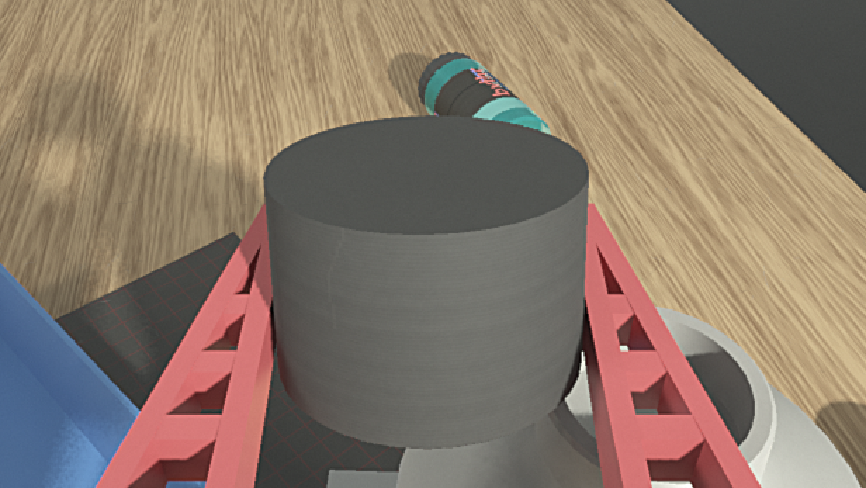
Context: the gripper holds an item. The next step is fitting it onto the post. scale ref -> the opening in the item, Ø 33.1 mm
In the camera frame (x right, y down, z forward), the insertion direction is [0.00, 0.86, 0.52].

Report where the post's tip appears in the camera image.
(655, 384)
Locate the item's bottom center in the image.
(429, 349)
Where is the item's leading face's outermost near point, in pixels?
(393, 448)
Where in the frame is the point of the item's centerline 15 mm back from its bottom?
(427, 241)
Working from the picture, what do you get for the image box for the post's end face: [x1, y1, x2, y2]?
[544, 305, 771, 483]
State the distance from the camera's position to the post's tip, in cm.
12.8 cm
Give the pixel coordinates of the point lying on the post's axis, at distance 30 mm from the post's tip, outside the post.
(689, 211)
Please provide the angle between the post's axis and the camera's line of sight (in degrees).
42
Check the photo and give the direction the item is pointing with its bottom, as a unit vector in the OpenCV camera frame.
[0.02, 0.96, 0.29]
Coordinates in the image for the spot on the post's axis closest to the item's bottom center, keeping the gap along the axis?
(666, 327)
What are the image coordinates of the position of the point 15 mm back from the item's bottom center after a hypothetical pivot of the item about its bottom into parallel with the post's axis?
(429, 259)
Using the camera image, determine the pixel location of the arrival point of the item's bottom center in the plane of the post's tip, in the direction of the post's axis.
(429, 406)
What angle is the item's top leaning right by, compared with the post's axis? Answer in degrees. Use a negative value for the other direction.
-4
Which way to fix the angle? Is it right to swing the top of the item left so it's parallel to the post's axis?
No
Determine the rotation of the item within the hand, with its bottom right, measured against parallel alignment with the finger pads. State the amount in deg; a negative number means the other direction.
1
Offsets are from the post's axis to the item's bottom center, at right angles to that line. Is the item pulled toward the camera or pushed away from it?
pulled
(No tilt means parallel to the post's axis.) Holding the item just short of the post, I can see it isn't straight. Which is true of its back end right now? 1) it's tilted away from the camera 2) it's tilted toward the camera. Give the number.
1
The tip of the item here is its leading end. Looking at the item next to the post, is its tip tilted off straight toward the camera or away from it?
Its tip is tilted off toward the camera.
